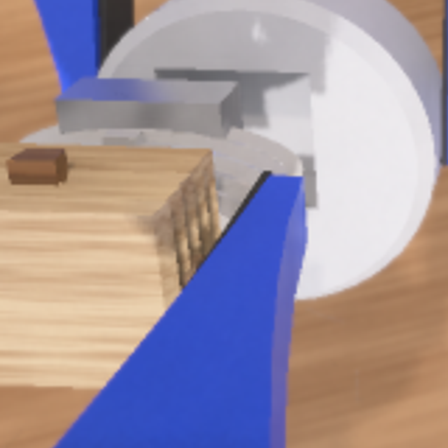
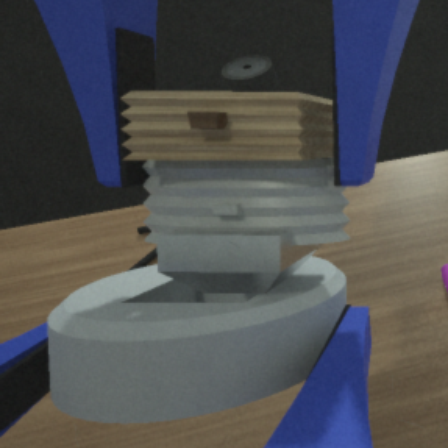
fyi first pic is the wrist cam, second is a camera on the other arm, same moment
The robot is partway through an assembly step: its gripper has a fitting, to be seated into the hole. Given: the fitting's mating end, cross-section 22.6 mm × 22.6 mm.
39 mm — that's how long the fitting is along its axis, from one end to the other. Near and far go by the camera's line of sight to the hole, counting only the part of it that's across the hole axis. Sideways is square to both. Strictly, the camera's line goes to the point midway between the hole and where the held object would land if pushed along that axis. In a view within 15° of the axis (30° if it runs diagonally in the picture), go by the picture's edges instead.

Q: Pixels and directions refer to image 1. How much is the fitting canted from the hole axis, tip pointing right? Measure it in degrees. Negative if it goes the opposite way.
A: 0
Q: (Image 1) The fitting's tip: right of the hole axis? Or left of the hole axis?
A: Left
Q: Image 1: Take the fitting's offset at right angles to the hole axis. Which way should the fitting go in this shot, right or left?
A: It should go right.
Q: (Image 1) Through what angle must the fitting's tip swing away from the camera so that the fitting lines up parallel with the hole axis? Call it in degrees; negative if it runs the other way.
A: 0
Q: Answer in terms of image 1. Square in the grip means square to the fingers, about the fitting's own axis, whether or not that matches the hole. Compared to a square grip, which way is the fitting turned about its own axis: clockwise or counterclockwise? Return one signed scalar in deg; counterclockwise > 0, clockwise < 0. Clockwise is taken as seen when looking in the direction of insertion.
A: 0
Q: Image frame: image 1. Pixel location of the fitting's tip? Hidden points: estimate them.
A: (187, 131)
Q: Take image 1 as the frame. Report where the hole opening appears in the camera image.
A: (238, 140)
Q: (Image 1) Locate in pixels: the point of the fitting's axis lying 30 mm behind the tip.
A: (75, 252)
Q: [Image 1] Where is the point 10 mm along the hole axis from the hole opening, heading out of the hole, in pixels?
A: (210, 175)
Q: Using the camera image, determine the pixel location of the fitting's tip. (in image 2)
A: (249, 284)
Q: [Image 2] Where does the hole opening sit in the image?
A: (217, 284)
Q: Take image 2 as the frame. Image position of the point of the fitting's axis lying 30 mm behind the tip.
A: (246, 140)
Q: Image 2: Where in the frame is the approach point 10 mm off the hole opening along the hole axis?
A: (216, 237)
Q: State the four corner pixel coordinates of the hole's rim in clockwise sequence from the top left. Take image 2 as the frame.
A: (120, 302), (195, 269), (295, 269), (245, 302)
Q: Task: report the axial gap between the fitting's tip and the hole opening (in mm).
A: 0.4 mm
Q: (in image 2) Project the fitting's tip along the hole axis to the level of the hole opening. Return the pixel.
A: (249, 286)
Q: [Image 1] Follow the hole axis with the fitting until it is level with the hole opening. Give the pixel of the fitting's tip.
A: (188, 129)
